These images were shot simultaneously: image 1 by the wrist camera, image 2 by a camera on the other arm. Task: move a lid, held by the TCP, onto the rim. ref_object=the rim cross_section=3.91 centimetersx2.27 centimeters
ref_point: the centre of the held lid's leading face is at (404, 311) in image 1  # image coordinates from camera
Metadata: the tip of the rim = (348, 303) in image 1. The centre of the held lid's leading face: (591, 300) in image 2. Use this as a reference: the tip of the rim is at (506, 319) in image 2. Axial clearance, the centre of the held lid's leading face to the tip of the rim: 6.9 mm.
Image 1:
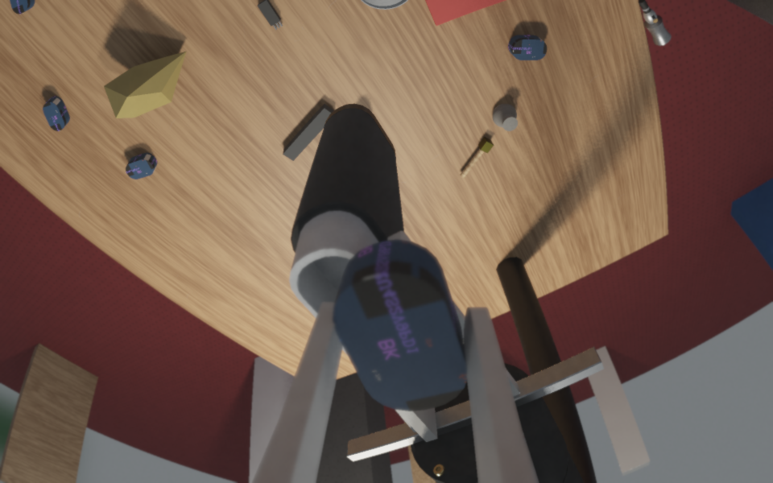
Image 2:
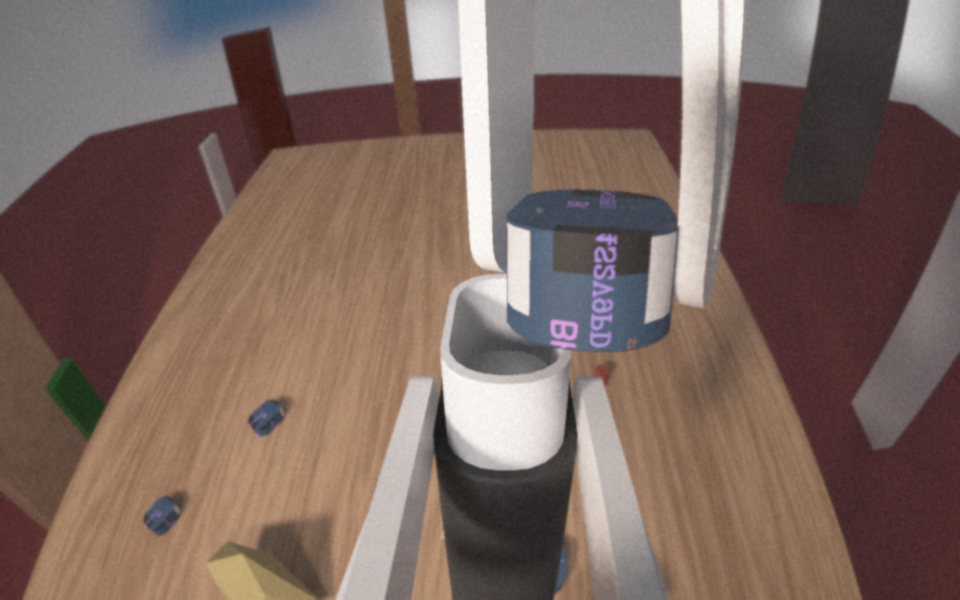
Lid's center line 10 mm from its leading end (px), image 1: (403, 334)
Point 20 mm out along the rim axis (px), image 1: (345, 357)
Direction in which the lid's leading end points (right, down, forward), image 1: [0.06, -0.43, 0.90]
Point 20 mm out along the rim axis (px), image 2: (506, 218)
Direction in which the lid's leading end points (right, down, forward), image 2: [0.02, 0.94, 0.34]
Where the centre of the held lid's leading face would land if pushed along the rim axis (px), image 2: (588, 334)
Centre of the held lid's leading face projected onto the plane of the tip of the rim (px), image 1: (403, 294)
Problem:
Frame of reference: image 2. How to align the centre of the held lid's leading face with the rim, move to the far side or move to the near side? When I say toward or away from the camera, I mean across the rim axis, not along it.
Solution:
Far side
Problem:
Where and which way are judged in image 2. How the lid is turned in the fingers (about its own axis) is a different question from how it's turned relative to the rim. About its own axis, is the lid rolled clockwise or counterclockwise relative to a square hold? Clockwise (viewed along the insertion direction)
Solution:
Counterclockwise
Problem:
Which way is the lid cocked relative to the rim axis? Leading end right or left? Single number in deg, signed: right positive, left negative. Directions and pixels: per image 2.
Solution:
1.1
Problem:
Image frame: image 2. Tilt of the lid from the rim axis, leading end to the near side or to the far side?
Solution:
Near side
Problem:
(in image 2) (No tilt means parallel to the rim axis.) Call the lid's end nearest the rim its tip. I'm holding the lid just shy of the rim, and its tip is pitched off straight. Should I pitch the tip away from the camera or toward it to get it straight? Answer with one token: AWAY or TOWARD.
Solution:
AWAY
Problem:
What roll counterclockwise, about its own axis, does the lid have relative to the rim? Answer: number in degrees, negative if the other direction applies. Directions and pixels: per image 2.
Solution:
-11.0
